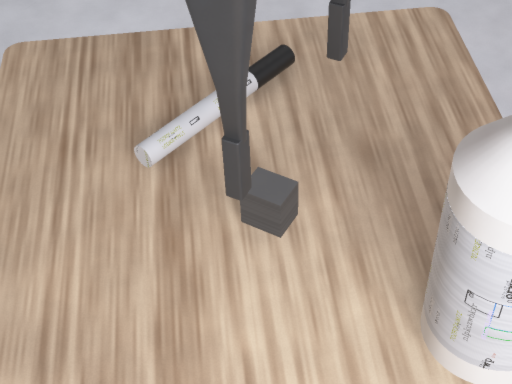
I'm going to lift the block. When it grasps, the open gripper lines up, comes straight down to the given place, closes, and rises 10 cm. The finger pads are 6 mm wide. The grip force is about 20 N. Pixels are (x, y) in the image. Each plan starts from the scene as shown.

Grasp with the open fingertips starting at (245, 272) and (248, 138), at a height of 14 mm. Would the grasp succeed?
No

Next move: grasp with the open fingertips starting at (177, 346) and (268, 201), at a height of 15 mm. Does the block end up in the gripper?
No.

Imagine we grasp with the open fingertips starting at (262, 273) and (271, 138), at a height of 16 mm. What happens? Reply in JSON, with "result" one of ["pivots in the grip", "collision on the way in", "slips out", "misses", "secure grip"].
{"result": "secure grip"}
